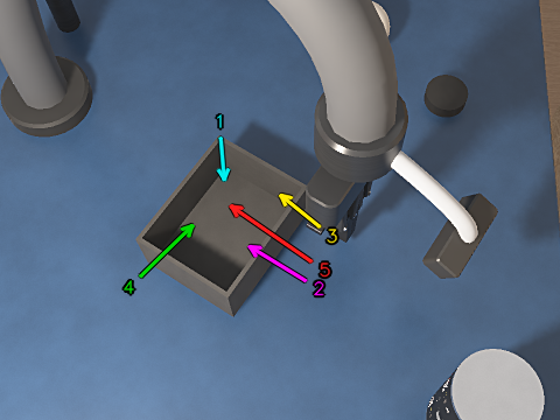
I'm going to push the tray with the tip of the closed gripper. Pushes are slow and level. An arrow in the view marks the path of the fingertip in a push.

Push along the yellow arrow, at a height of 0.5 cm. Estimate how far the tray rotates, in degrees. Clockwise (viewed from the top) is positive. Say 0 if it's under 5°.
-22
